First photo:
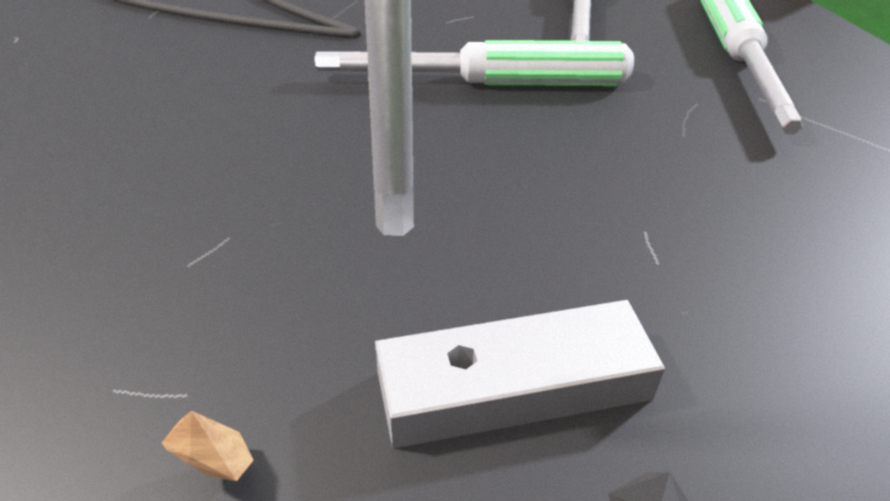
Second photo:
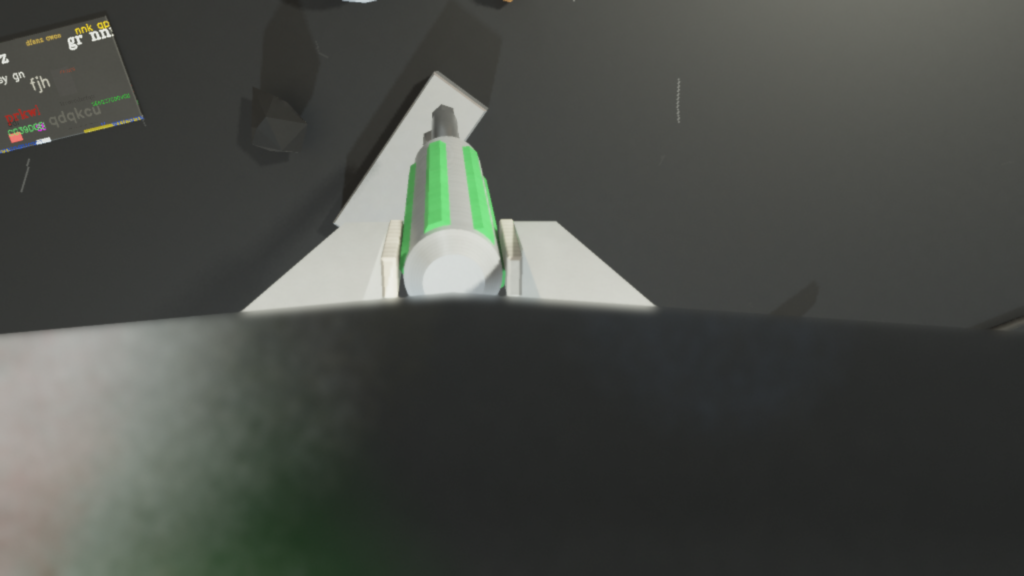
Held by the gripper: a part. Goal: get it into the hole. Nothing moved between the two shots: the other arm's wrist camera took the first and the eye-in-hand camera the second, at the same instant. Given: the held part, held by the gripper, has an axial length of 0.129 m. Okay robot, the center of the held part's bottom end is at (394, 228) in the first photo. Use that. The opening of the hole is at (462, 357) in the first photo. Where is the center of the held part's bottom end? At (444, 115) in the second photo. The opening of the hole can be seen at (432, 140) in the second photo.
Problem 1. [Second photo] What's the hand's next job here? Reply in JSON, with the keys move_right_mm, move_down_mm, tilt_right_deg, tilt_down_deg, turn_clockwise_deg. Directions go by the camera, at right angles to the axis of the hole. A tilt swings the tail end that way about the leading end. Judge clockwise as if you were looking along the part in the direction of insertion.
{"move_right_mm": -8.8, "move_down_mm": 12.6, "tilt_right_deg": -6, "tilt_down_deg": -7, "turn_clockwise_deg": 16}

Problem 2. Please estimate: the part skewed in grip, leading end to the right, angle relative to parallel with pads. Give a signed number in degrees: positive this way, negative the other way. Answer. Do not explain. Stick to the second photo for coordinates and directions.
-1
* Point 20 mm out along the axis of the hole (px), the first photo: (464, 302)
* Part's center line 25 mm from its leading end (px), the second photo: (445, 134)
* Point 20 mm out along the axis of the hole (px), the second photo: (426, 146)
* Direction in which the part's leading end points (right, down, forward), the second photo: [-0.09, -0.40, 0.91]
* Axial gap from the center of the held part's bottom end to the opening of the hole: 46.0 mm
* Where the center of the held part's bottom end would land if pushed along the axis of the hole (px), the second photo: (455, 105)
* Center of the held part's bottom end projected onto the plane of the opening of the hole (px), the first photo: (401, 368)

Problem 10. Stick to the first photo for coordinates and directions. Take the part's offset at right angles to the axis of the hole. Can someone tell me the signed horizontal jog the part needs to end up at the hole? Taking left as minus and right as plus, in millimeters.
+15.0 mm

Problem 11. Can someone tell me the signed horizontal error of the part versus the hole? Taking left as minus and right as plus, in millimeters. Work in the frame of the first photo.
-15.0 mm

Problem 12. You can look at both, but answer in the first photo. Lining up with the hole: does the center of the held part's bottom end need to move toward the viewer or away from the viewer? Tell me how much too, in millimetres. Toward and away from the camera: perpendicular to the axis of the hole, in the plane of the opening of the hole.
3.4 mm away
